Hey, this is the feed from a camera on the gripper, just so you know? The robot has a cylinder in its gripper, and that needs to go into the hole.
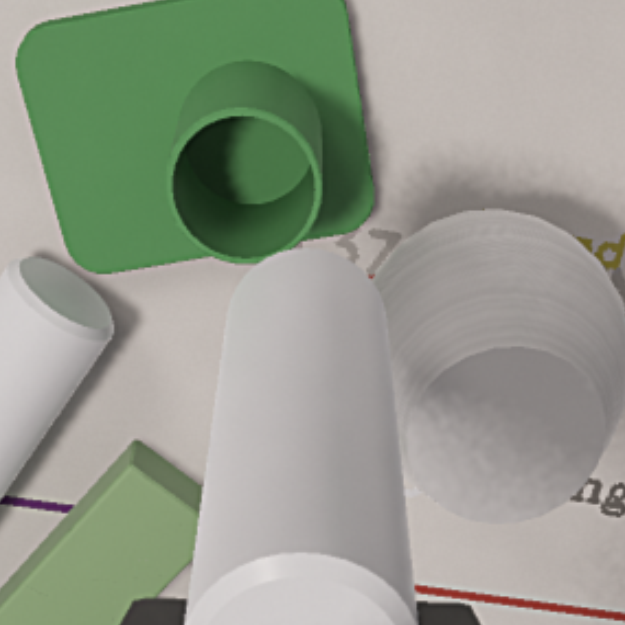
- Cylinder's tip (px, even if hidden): [306, 323]
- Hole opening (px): [243, 189]
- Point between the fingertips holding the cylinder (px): [302, 612]
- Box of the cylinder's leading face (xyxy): [238, 255, 375, 387]
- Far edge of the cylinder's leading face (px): [301, 386]
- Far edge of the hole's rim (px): [240, 258]
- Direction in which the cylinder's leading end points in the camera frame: [0.00, -0.57, 0.82]
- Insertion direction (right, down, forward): [0.00, -0.60, 0.80]
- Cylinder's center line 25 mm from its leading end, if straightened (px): [306, 385]
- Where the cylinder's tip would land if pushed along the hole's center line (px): [307, 216]

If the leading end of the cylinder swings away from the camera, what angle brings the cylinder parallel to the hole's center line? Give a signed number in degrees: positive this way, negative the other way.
-2

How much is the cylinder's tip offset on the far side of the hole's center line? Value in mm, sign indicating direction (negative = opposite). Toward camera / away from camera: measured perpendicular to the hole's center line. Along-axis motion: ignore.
5

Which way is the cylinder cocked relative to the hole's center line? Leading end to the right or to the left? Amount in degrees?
0°
